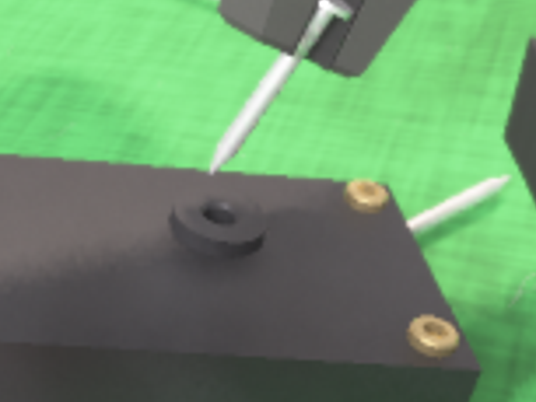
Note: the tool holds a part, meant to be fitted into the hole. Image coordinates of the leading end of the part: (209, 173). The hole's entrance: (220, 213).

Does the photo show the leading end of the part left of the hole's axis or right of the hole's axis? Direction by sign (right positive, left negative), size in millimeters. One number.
-3.0

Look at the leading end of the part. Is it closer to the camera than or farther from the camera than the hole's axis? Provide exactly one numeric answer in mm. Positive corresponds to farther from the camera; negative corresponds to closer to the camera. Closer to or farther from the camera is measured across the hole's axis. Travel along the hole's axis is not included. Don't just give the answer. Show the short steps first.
Tip at (209, 173), hole at (220, 213)
Gap along the axis ≈ 3.4 mm
Pushed straight in, it lands at (205, 191)
Its miss has a component of 17.0 px farther from the camera
Scale that way ≈ 3.6 px/mm
Offset = 17.0 / 3.6 = 4.7 mm
Answer: 4.7

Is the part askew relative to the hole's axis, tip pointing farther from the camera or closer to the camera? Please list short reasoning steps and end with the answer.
If it were straight, the part would be seen about 58° from end-on
It's seen about 70° from end-on
Its tail end leans 70 - 58 = 12° farther from the camera, so its tip points closer to the camera
Answer: closer

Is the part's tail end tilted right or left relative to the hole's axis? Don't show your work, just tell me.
right
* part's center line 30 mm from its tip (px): (324, 10)
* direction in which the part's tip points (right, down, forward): [-0.49, 0.78, 0.40]
